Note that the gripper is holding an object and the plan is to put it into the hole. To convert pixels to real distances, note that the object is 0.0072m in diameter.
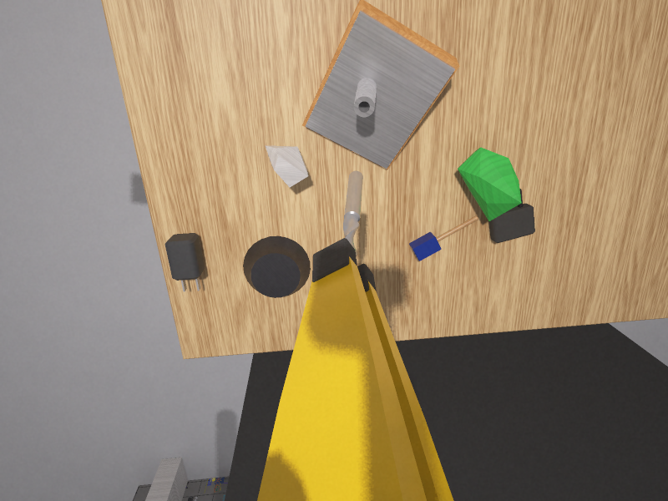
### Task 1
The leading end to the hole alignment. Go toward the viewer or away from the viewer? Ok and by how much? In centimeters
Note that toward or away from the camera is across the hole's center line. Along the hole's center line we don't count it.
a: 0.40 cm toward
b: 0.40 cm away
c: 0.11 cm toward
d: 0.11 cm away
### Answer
c
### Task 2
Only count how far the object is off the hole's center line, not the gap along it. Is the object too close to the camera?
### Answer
No.
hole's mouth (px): (364, 107)
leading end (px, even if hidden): (356, 176)
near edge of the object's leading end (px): (356, 171)
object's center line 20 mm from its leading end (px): (353, 199)
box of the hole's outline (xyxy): [358, 101, 369, 112]
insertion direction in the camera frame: [0.11, -0.66, 0.74]
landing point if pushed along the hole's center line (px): (365, 108)
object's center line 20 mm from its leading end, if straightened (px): (353, 198)
